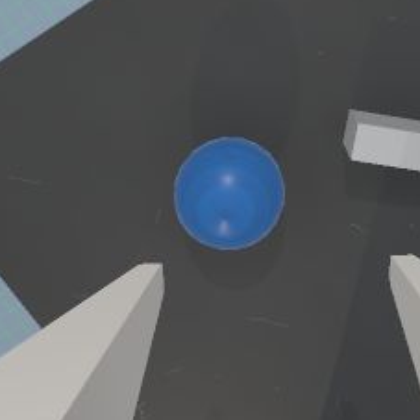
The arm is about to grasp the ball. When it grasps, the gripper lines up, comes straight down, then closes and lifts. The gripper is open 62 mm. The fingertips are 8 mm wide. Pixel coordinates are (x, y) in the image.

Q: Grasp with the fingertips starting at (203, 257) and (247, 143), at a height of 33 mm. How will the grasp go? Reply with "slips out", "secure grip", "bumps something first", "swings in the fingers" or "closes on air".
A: secure grip
